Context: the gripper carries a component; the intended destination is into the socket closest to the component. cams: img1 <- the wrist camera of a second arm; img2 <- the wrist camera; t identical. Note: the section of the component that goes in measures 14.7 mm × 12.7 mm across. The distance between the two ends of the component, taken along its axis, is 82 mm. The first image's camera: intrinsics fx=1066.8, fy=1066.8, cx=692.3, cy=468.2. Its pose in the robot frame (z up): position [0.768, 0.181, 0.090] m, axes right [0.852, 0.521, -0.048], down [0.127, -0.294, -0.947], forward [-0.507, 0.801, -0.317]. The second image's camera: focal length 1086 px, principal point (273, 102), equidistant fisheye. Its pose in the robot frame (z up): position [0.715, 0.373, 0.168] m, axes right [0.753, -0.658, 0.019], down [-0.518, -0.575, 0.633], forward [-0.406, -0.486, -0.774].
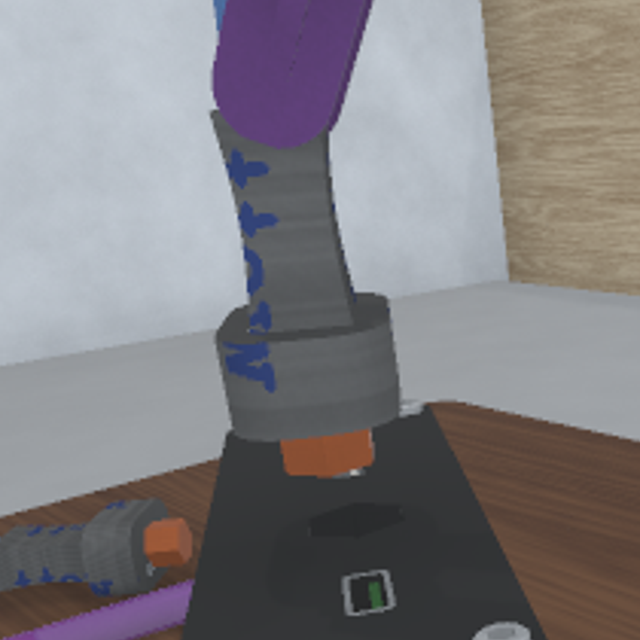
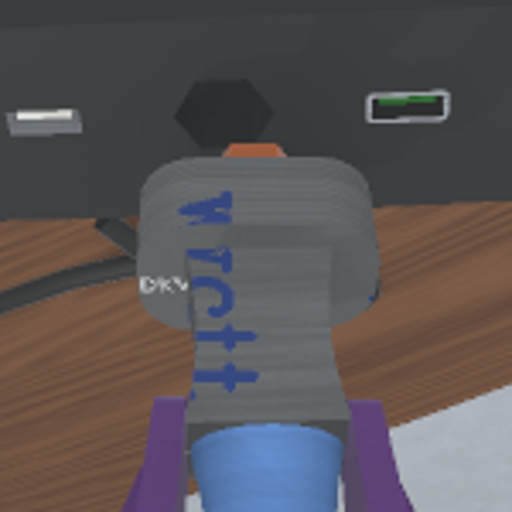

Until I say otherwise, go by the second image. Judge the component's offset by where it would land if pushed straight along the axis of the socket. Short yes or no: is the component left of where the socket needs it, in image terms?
No
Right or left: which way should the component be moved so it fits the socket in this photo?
left
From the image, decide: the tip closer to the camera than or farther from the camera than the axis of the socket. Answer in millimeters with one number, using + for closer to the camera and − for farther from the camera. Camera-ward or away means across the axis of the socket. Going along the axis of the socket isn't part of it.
-2.0
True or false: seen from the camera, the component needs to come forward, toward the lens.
True
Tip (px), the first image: (331, 462)
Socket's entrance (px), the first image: (356, 519)
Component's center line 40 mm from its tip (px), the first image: (287, 198)
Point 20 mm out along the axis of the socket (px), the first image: (337, 401)
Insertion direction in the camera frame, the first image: [0.05, 0.95, 0.32]
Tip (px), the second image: (253, 171)
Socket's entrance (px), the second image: (224, 115)
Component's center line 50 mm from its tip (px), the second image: (266, 435)
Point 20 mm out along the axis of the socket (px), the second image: (222, 199)
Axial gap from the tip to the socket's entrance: 11.6 mm
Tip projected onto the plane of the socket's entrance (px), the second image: (252, 124)
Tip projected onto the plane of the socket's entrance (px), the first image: (342, 531)
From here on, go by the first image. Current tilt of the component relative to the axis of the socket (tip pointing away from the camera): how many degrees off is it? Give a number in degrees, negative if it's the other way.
2
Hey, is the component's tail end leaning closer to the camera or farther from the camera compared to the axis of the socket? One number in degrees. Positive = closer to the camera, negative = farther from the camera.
2
